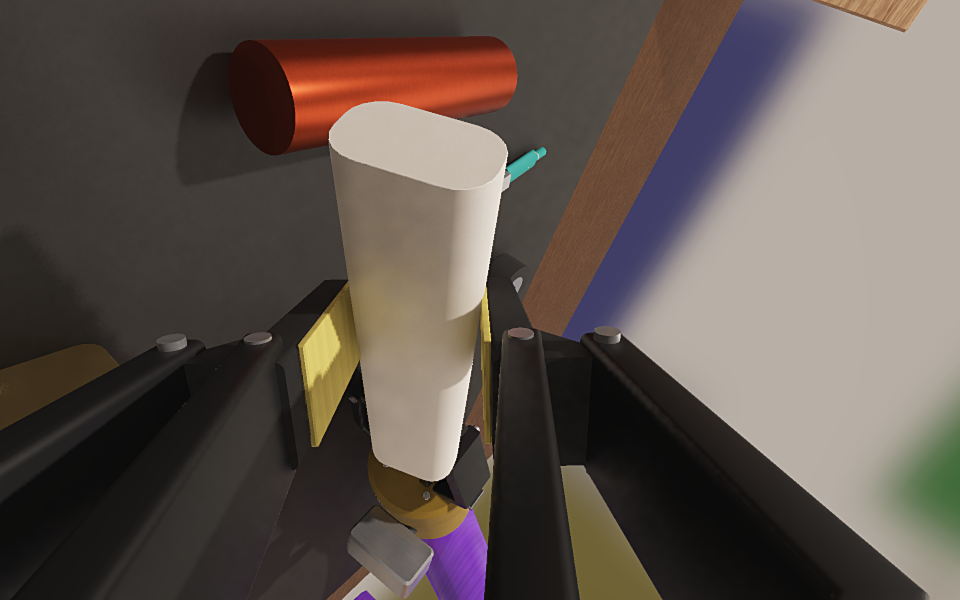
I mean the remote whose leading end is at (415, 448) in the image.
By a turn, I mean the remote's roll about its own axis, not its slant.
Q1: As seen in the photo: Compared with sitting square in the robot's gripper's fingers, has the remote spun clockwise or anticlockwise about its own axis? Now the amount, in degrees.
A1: Clockwise, 20°
